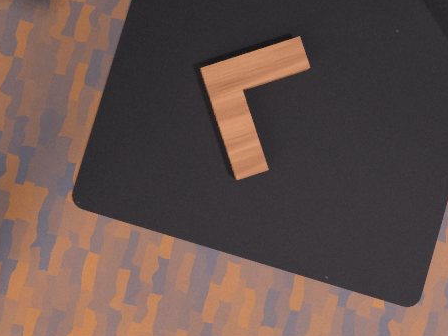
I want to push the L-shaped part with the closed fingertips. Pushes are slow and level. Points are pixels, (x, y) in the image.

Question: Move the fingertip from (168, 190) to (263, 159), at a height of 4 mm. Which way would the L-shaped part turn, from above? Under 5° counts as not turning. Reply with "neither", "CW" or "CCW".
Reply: CCW

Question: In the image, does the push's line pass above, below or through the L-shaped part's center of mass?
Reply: Below it

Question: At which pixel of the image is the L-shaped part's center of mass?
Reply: (247, 98)

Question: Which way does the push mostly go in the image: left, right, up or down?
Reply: right
